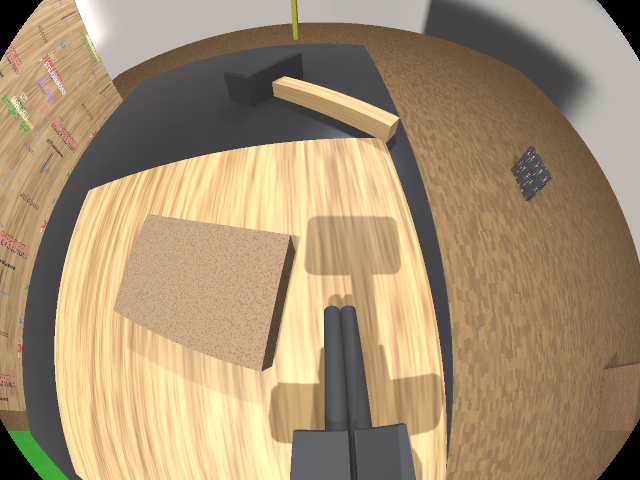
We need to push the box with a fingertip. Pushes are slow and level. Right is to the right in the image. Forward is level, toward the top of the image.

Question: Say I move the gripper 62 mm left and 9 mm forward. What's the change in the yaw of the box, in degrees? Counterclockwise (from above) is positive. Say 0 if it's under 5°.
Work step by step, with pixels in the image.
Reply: The push goes from [339, 312] to [235, 294].
In the image, it goes mostly left.
The center of mass is at [195, 284]. Projected to the push's height, it's at [189, 281].
The push's line passes through the center of mass.
Pushing left, through the center of mass, slides it with almost no turn.
Answer: 0

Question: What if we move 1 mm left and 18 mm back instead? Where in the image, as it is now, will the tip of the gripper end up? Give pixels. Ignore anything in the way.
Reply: [339, 343]

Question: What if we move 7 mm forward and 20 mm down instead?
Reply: [337, 305]

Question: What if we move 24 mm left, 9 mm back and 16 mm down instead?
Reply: [300, 330]

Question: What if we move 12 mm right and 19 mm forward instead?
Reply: [359, 279]

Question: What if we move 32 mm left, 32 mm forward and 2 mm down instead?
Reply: [285, 261]

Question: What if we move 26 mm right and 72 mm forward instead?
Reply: [373, 205]
